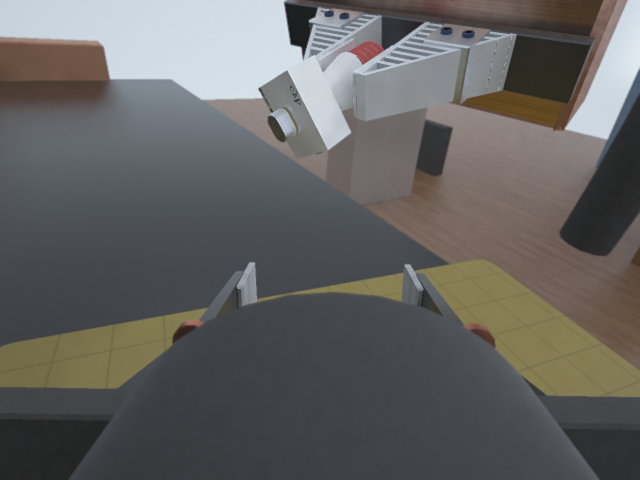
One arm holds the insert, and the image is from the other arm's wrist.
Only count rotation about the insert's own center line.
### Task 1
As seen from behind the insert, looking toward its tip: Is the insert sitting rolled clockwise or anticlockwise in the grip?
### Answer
clockwise

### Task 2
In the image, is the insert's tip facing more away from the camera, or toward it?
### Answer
toward

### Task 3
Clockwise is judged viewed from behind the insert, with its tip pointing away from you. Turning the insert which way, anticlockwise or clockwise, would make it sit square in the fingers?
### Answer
anticlockwise
